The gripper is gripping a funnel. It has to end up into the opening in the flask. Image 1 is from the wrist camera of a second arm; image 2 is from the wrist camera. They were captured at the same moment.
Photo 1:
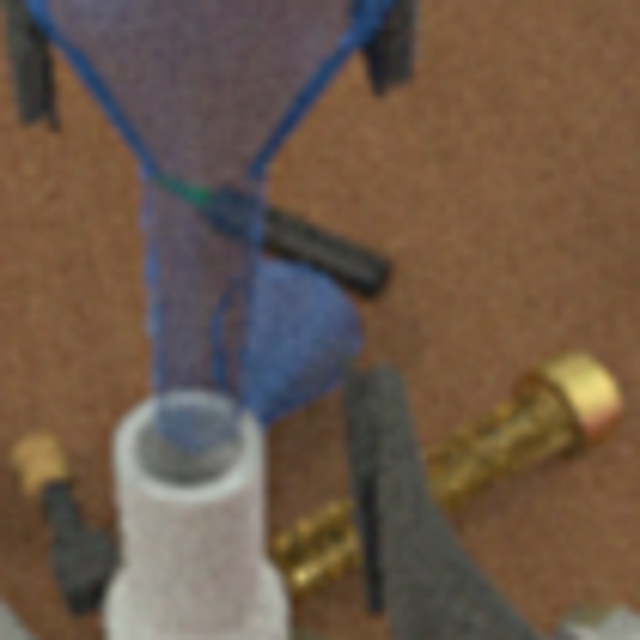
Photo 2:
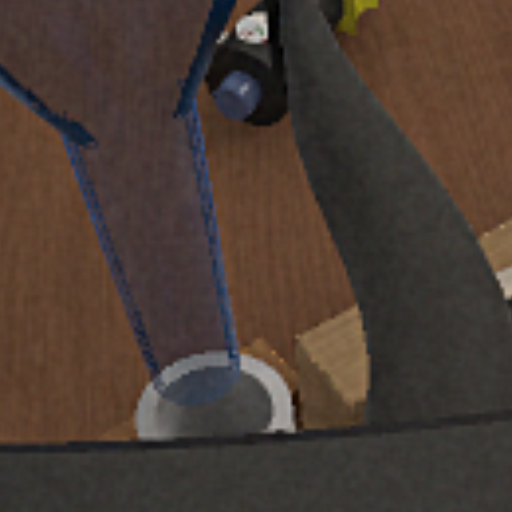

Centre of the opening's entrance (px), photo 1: x=188, y=445
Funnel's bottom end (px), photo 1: x=199, y=420
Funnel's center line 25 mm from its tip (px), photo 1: x=201, y=282
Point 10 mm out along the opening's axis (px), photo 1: x=185, y=397
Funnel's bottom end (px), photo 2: x=195, y=369
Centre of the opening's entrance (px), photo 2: x=213, y=412
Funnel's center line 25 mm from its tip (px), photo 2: x=159, y=234
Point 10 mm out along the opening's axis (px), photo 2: x=204, y=366
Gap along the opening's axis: 7 mm
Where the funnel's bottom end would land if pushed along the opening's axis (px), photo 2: x=202, y=401
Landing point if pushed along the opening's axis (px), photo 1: x=200, y=454

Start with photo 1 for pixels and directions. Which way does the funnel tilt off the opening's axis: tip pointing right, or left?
Left

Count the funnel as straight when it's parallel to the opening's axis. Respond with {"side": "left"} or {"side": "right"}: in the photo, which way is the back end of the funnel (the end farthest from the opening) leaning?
{"side": "right"}

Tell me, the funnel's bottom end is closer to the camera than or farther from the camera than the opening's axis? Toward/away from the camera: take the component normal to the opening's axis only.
Closer

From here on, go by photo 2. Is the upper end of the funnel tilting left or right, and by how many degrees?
Left, 2 degrees

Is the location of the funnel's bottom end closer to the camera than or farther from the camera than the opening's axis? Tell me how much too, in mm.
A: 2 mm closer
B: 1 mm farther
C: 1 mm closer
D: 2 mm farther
D

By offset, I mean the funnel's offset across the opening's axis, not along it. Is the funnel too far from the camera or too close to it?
Too far from the camera, by 2 mm.
